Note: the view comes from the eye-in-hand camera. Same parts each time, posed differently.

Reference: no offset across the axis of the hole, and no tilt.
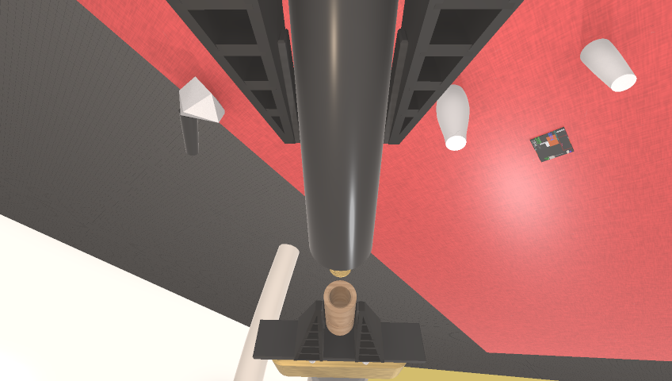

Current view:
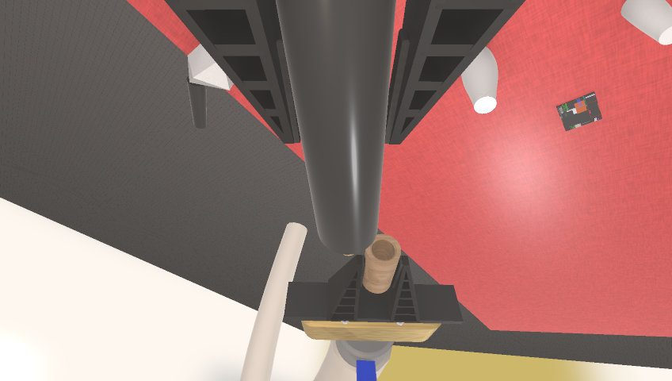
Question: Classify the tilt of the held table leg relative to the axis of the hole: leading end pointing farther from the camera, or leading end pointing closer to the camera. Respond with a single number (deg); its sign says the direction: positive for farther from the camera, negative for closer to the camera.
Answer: 7
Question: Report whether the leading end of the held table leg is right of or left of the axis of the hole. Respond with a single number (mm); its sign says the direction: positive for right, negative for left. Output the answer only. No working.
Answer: -16
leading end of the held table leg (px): (348, 246)
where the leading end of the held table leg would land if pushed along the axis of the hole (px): (348, 251)
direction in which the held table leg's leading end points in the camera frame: [0.06, 0.58, 0.81]
